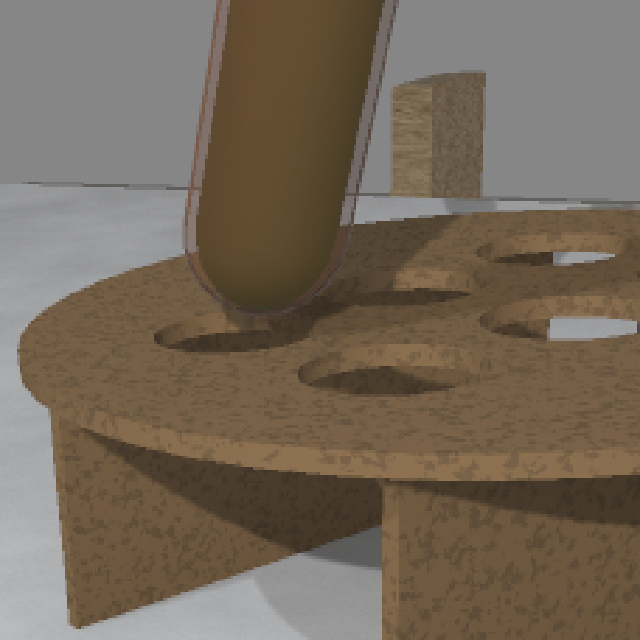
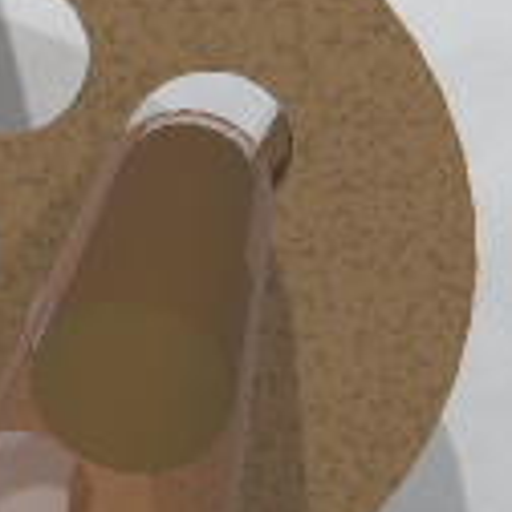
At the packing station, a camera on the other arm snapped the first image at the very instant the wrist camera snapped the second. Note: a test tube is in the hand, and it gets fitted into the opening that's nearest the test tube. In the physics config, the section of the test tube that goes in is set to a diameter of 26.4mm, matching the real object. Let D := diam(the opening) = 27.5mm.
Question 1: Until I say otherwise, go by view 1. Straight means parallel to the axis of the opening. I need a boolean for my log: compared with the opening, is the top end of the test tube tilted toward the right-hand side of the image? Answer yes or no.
yes
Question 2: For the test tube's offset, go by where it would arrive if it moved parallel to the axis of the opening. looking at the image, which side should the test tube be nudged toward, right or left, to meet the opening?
left
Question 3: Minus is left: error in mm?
3 mm
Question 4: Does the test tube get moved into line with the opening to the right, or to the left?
left
